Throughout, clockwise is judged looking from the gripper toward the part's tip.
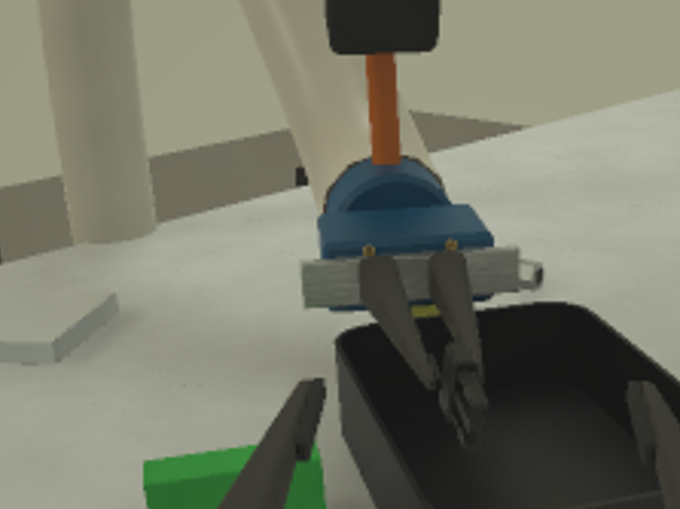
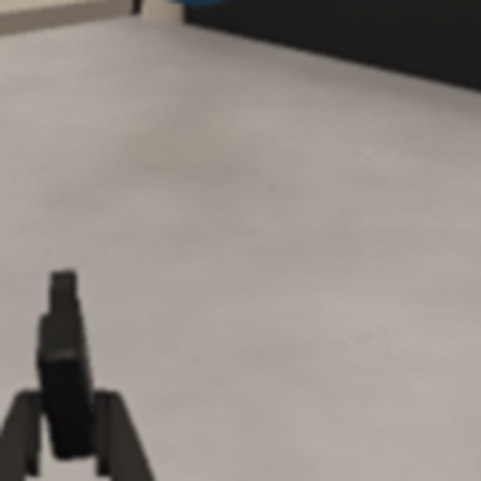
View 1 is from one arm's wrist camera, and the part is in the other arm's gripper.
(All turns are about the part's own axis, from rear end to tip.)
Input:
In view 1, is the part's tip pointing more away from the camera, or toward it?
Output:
toward
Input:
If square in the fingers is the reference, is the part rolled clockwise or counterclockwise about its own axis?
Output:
counterclockwise
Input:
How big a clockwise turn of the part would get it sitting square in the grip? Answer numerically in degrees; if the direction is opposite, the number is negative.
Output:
9
